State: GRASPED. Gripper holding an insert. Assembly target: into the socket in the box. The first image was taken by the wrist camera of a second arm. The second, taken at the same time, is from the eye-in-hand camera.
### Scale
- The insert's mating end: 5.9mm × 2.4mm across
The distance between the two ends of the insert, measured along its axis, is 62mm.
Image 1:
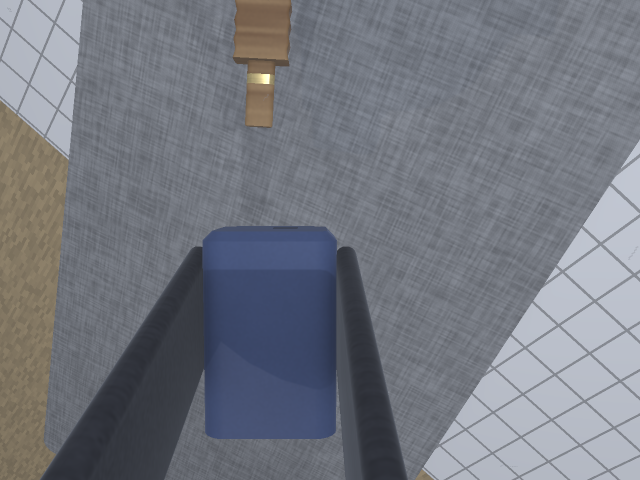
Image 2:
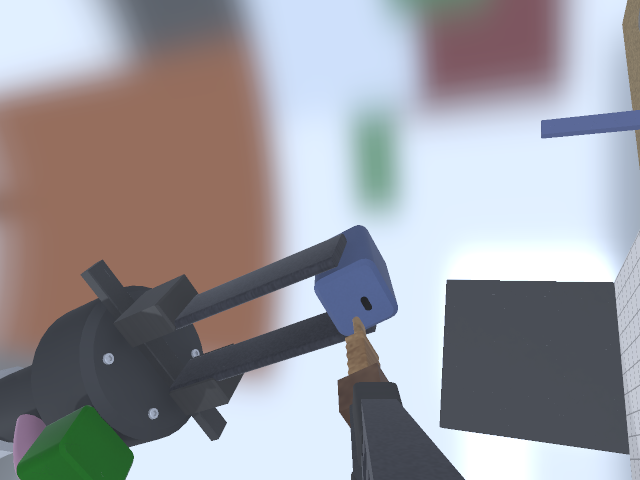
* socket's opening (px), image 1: (285, 227)
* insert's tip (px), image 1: (258, 126)
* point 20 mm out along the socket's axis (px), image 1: (285, 135)
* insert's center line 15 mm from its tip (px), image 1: (261, 54)
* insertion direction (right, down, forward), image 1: [0.00, 1.00, 0.08]
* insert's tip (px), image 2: (358, 323)
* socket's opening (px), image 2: (366, 303)
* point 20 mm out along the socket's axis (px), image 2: (370, 332)
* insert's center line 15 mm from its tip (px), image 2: (362, 351)
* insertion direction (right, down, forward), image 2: [0.02, -0.34, 0.94]
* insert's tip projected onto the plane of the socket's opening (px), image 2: (355, 293)
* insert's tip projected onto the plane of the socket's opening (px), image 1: (259, 228)

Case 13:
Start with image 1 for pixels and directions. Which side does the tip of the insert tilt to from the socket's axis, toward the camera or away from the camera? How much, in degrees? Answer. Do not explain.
0°

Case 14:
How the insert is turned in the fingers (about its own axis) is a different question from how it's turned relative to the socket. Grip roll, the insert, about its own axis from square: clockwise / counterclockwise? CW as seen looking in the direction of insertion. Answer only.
counterclockwise

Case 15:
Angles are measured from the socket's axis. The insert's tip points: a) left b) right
a

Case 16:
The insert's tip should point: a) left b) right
b

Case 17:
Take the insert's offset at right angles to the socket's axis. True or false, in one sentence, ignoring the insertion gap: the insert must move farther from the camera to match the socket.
True, it must move farther from the camera.

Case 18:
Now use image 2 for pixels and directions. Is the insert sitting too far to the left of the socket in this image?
Yes

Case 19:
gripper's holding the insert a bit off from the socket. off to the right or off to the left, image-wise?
to the left
